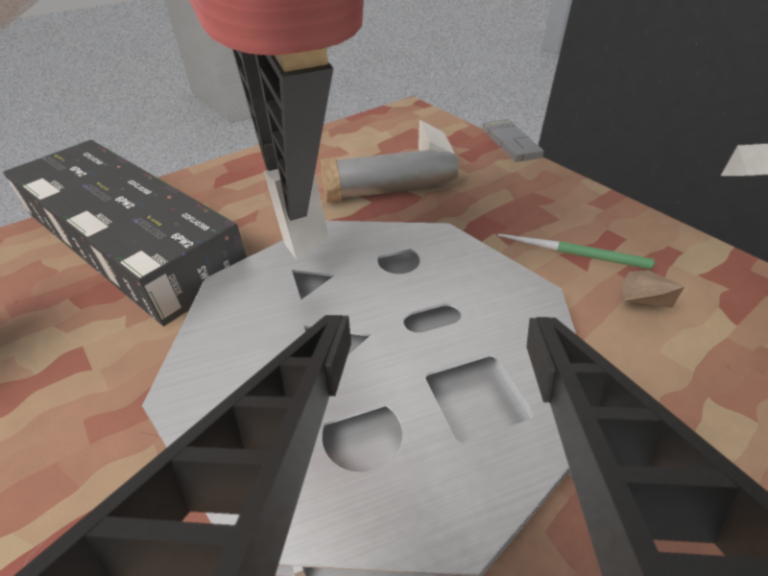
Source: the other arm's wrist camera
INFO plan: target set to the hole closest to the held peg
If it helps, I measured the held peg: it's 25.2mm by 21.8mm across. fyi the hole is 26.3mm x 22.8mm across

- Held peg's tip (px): [303, 247]
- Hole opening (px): [309, 281]
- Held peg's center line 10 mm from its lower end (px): [298, 229]
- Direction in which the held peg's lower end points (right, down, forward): [0.15, 0.85, 0.51]
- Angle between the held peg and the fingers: 28 deg
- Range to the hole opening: 25.9 cm
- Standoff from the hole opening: 24.1 mm
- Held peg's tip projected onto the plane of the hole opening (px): [309, 281]
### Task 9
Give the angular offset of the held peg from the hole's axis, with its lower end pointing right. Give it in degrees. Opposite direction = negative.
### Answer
5
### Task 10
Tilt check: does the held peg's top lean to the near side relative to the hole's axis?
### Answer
No
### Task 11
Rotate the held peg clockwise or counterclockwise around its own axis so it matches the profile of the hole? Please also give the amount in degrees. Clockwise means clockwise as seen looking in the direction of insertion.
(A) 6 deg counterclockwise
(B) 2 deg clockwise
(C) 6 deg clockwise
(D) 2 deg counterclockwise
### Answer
C
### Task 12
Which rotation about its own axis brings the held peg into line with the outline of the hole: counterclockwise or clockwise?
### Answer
Clockwise
